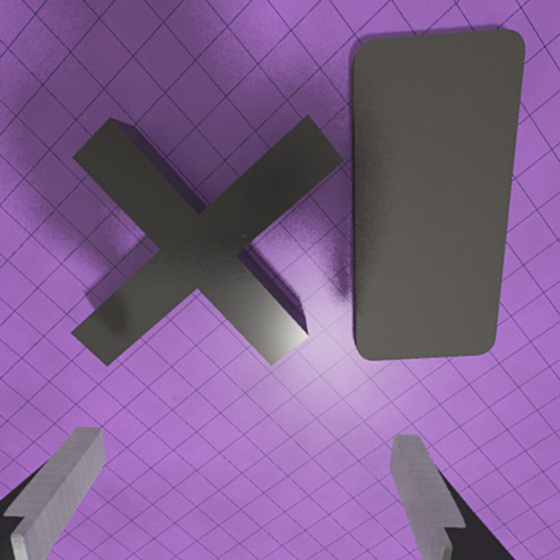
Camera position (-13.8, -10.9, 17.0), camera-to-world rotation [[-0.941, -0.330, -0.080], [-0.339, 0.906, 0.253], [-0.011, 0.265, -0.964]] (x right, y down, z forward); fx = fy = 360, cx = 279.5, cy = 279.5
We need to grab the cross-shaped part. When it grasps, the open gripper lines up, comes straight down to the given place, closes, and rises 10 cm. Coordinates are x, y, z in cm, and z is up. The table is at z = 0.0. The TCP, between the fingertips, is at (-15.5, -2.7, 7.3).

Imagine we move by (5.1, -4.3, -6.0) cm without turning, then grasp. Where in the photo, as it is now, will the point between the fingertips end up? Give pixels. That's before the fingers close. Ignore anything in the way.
(182, 239)

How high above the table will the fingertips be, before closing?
1.3 cm

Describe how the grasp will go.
It's held firmly, and lifts cleanly.

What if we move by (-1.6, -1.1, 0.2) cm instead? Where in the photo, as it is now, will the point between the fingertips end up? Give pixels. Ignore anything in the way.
(305, 439)

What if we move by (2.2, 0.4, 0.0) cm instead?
(178, 438)
